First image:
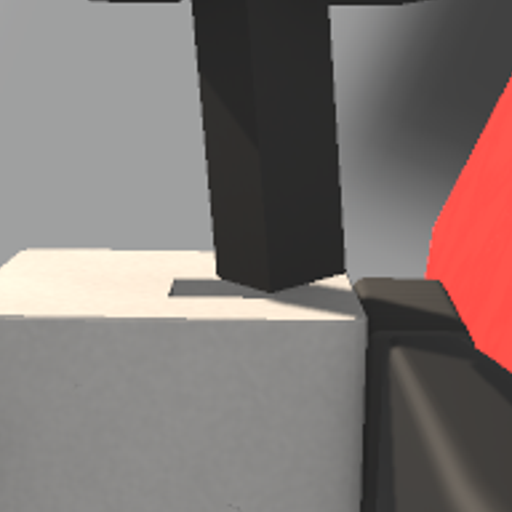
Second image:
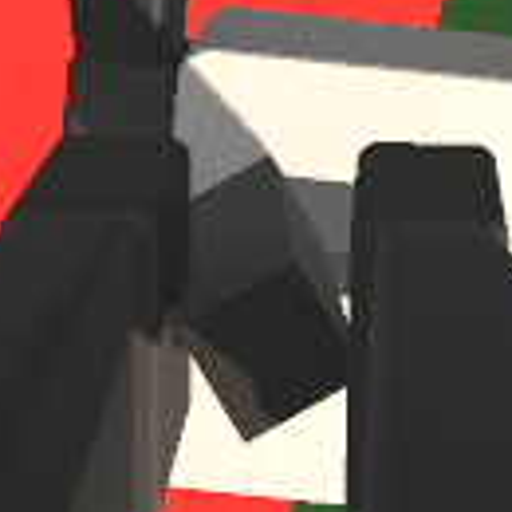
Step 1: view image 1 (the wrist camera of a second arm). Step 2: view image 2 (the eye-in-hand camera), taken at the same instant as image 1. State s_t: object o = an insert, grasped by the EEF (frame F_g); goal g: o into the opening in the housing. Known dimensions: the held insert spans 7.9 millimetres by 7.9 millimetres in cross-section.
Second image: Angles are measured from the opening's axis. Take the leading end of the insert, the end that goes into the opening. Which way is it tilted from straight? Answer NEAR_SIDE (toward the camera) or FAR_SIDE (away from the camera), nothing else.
FAR_SIDE
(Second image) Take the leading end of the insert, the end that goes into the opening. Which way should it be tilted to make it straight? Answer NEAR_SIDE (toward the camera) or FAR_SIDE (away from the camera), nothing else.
NEAR_SIDE
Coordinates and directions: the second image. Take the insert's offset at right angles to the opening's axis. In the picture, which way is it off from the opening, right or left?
left
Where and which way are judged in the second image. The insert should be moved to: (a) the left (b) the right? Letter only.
b
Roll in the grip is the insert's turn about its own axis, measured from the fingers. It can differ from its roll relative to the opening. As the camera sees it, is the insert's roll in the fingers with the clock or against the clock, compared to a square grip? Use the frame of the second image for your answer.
against the clock
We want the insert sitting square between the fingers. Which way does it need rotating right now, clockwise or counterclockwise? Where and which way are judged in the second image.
It needs rotating clockwise, by 30°.
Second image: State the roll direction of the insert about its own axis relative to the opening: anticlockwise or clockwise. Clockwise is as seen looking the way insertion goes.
Anticlockwise
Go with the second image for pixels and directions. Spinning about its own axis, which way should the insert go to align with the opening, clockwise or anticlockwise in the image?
It should go clockwise.
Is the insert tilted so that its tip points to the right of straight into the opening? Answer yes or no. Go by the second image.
no
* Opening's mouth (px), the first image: (223, 288)
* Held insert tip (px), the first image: (280, 275)
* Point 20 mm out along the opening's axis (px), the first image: (226, 52)
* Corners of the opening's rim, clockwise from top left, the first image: (174, 278), (274, 280), (276, 298), (167, 296)
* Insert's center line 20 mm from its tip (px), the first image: (262, 38)
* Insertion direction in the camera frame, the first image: [-0.01, 0.98, 0.20]
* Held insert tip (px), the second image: (251, 224)
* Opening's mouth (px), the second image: (316, 236)
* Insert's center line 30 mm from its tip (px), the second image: (267, 330)
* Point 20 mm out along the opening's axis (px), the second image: (303, 327)
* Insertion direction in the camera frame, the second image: [0.03, -0.27, 0.96]
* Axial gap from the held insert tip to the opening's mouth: 1.3 mm
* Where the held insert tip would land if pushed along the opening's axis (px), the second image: (252, 219)
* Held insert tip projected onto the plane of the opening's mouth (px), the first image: (280, 290)
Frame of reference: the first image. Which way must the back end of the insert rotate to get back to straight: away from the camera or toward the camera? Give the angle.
Away from the camera, 5°
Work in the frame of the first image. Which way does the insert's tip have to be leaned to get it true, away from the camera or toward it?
Toward
